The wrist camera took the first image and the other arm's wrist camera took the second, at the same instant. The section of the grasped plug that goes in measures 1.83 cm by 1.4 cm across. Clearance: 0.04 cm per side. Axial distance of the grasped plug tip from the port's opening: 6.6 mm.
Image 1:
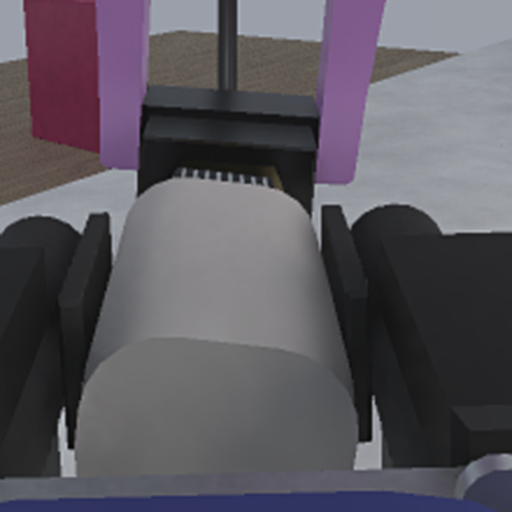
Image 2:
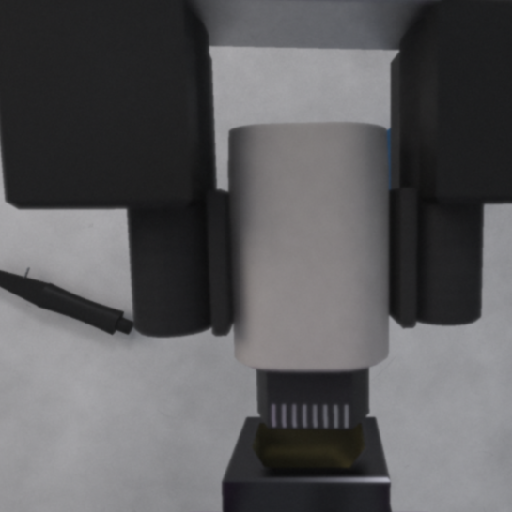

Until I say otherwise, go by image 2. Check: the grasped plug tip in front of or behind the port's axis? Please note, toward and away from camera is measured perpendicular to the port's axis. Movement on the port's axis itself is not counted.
in front
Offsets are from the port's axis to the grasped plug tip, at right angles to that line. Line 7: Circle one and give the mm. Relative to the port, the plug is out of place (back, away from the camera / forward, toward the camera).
Forward, toward the camera, 2 mm
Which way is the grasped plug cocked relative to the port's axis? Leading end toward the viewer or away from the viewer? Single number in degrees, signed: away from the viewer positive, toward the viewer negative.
-1
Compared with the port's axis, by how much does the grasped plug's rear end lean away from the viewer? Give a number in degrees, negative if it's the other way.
1
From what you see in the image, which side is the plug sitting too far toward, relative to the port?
The right
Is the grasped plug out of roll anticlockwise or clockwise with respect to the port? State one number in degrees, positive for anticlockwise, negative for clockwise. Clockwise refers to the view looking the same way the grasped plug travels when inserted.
-3
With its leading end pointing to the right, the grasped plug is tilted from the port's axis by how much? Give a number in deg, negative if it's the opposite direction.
1
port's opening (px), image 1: (224, 211)
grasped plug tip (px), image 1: (218, 220)
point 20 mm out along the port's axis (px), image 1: (223, 277)
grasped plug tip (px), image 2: (313, 410)
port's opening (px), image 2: (308, 443)
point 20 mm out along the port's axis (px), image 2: (308, 329)
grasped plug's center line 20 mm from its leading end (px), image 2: (311, 291)
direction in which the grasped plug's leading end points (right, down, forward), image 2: [0.01, 0.99, 0.11]
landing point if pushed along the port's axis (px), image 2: (314, 447)
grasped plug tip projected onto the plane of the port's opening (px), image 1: (219, 201)
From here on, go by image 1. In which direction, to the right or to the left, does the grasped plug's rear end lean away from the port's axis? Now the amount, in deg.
1° right
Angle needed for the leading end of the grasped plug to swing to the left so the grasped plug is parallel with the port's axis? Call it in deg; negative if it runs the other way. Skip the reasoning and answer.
-1
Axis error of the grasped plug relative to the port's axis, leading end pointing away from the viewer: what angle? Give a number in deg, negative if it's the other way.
-1
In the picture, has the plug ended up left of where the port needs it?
Yes
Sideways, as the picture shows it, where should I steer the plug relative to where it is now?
Further right
